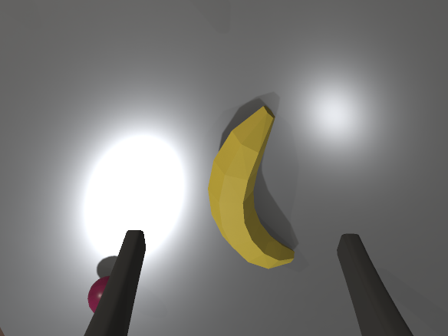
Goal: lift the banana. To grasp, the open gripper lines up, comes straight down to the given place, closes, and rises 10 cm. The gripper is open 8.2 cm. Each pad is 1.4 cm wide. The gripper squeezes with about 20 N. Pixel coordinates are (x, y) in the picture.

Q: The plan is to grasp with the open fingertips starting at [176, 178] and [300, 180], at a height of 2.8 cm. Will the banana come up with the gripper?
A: No.
